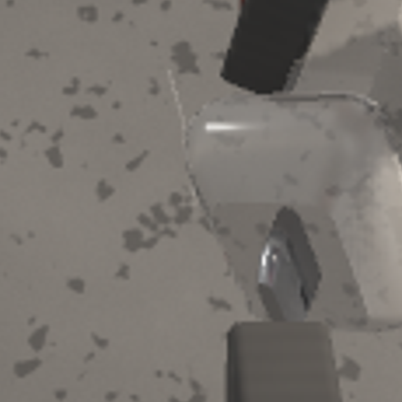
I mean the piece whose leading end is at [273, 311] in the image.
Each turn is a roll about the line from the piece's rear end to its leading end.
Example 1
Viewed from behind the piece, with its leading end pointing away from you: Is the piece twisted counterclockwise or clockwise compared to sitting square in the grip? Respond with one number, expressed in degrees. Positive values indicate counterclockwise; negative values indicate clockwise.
-32

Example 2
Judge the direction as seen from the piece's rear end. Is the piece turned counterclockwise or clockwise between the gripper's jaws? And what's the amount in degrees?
Clockwise, 32 degrees

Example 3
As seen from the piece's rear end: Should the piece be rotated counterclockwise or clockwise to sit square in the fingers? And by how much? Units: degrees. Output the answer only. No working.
Counterclockwise, 32 degrees

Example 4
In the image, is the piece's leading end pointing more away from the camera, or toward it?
Toward

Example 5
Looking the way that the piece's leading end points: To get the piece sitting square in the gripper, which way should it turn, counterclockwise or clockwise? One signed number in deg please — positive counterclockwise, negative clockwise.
32
